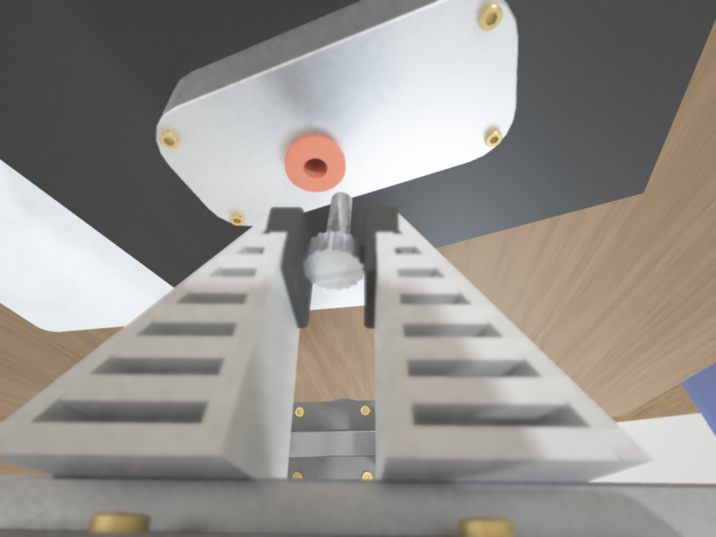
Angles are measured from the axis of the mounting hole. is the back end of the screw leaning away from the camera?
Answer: no
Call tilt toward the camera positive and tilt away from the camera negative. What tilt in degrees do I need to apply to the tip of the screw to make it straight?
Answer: +4°
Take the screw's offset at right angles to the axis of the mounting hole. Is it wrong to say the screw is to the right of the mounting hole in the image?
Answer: No
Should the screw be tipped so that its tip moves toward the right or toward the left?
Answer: Its tip should move toward the left.
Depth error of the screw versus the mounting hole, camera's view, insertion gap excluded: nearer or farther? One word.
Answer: farther
